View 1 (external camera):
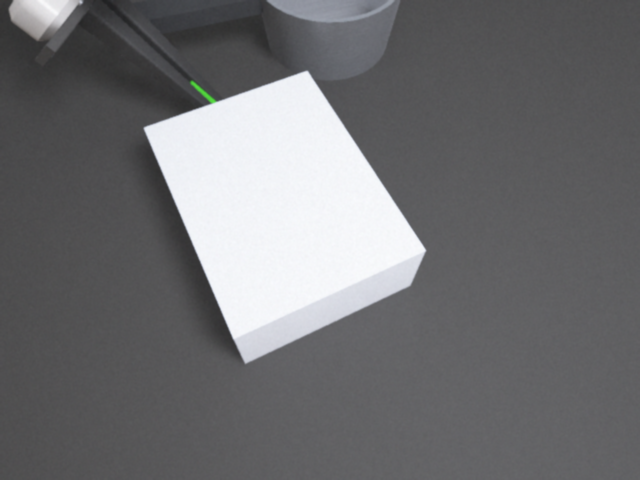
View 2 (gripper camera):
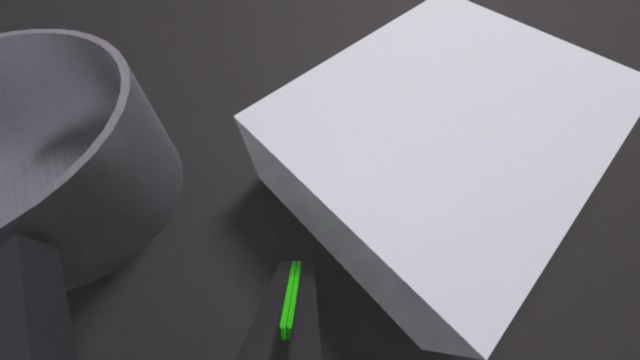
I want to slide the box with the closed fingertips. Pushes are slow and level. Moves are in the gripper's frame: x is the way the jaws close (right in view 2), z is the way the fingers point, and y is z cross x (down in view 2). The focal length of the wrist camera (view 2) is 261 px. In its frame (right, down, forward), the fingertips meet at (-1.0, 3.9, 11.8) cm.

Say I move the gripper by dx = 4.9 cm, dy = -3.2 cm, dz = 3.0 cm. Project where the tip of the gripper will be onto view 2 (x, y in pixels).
(391, 181)

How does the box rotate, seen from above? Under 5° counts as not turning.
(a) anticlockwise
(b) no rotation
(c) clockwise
b

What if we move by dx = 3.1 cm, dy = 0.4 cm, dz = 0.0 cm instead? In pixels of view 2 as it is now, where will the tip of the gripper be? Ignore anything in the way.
(365, 272)

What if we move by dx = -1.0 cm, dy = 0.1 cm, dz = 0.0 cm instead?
(275, 267)
